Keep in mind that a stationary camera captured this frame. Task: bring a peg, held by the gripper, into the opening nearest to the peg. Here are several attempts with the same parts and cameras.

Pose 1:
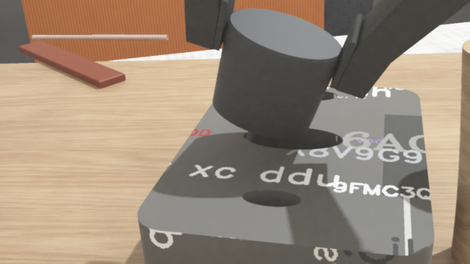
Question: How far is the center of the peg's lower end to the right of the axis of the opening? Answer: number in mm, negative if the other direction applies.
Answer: -11.9

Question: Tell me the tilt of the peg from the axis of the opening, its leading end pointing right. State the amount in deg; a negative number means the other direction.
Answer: -12

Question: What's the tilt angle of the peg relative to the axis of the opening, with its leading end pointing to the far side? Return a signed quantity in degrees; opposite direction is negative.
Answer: 31
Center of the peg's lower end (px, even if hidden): (259, 115)
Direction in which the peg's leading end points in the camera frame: [-0.14, 0.54, 0.83]

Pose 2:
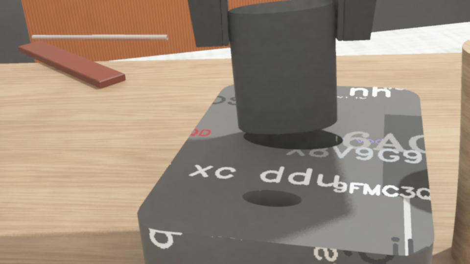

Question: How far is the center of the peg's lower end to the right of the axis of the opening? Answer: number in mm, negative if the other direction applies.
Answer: -1.7

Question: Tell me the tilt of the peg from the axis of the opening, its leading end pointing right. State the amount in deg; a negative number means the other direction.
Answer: 2

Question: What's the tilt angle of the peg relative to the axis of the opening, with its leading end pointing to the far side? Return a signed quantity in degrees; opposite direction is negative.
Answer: 0
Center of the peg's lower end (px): (287, 125)
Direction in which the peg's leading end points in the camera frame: [0.09, 0.90, 0.42]

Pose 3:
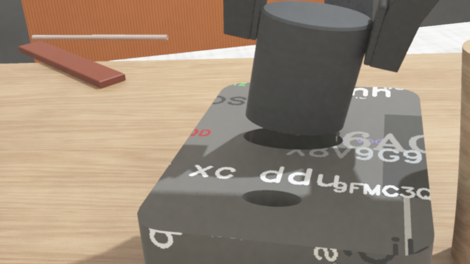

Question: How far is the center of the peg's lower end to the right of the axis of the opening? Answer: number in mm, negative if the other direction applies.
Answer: 0.8

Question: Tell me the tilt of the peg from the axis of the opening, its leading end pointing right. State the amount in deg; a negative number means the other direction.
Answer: -10

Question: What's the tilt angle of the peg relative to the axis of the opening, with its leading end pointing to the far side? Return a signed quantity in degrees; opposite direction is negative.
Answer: 13
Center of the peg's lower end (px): (294, 121)
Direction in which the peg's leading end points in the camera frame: [-0.11, 0.77, 0.63]
